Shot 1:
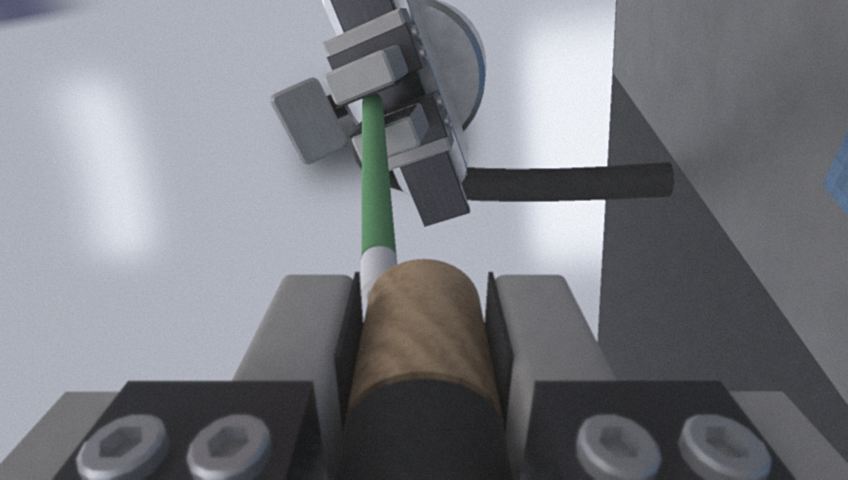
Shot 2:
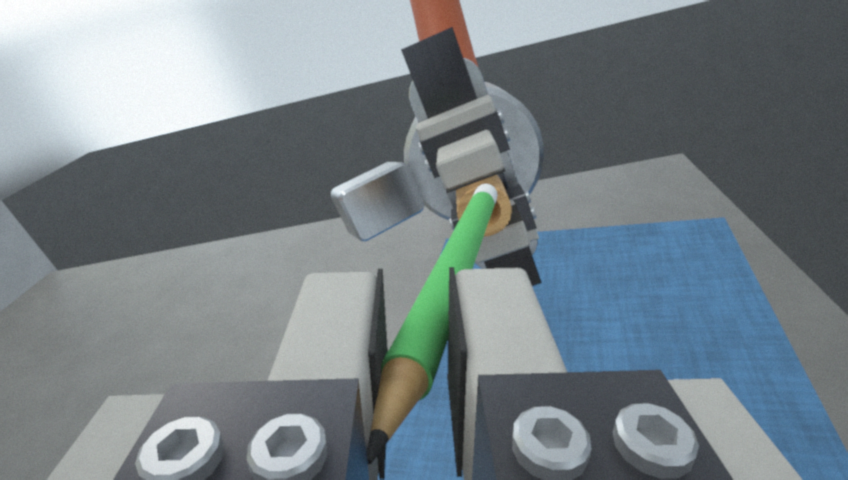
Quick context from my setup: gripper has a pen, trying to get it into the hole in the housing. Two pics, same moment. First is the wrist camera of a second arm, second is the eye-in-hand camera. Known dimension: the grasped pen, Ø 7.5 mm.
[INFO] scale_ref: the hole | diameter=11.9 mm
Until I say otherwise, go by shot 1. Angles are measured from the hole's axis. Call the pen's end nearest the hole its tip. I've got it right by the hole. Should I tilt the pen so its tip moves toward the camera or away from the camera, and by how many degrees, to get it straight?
Tip toward the camera, 8°

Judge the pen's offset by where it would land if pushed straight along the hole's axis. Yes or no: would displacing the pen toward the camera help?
Yes

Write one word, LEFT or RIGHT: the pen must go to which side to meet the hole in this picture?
RIGHT

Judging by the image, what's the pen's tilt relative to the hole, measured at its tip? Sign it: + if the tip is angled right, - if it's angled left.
7°
